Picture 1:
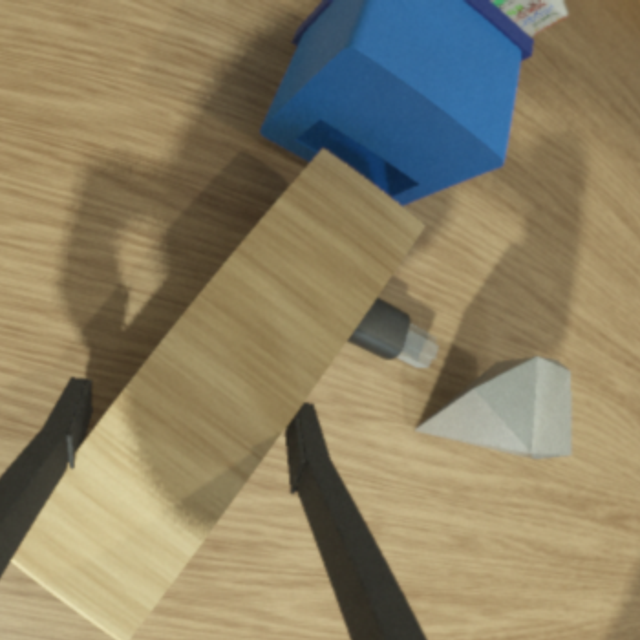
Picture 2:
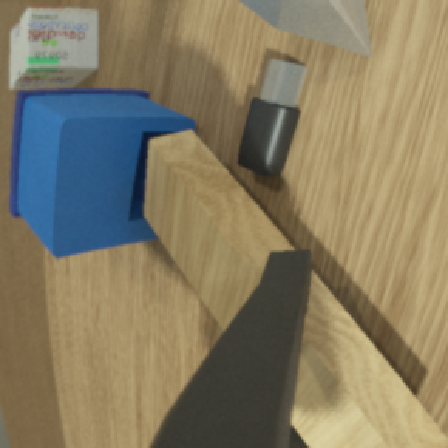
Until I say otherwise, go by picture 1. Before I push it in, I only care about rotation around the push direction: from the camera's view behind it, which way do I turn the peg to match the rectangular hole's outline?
Clockwise
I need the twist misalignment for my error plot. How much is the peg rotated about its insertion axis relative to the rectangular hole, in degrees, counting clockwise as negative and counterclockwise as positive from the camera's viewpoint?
16°
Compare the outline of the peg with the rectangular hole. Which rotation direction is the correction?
Clockwise
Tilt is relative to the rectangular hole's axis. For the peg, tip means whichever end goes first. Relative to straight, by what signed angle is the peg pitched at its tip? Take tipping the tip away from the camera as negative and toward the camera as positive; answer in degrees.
-7°
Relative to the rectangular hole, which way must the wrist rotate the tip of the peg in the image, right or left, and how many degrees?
Left, 15 degrees
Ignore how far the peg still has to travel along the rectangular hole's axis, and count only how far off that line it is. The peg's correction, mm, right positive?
-6.3 mm
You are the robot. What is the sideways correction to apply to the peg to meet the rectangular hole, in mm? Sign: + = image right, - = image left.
-6.3 mm
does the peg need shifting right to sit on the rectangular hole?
no
